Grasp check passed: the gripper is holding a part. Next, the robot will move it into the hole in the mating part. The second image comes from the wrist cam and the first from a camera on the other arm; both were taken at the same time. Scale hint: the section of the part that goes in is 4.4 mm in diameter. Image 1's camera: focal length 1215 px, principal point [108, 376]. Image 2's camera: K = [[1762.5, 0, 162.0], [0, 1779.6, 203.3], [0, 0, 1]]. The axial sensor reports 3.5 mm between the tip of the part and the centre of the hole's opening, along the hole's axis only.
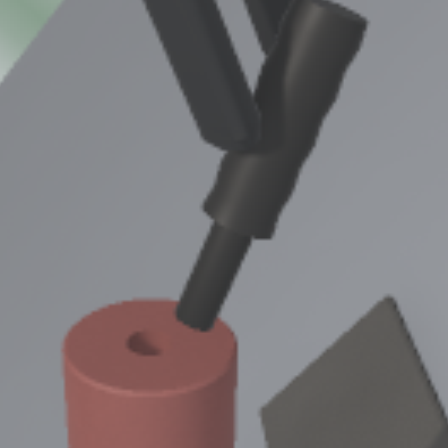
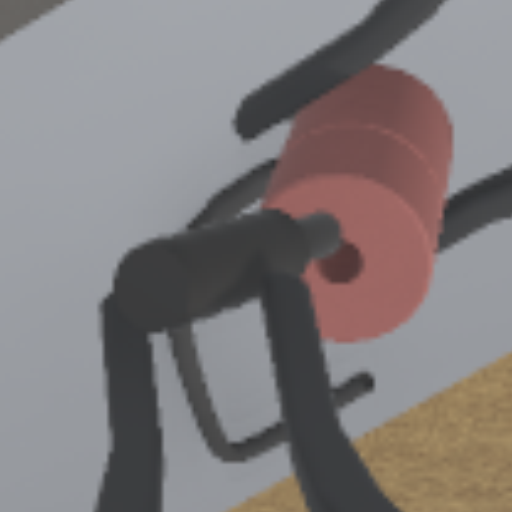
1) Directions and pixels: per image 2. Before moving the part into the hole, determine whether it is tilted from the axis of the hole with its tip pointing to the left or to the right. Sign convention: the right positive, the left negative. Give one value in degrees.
+21
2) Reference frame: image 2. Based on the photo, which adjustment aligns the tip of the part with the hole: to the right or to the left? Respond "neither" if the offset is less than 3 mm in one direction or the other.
neither
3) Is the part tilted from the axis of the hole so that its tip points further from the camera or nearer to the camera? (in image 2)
further
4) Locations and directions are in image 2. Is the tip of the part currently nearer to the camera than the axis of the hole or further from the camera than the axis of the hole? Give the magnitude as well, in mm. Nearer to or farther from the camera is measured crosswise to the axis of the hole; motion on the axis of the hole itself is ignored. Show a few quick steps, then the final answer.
Image 2: tip at [323, 233], hole at [338, 261]
Image 1: tip at [192, 320], hole at [149, 342]
Let g be the gap along the axis, d the offset away from image 2's camera, and s the offset to the right in image 2
s ≈ -2.2 mm
In image 2 it looks -2.2 mm out along the axis: 0.46 g + 0.89 d + 0.01 s = -2.2
In image 1 it looks 2.2 mm out along the axis: 0.84 g + 0.38 d - 0.39 s = 2.2
Solving: g = 3.5 mm, d = -4.3 mm
=> 4.3 mm nearer
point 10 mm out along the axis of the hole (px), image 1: [148, 259]
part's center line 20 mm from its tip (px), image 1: [271, 143]
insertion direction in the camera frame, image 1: [0.03, 0.82, 0.57]
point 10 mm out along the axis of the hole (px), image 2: [325, 308]
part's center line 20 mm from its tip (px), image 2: [229, 263]
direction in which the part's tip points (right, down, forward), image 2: [0.49, -0.12, 0.86]
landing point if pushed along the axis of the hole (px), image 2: [328, 218]
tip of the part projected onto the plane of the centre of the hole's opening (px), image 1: [192, 348]
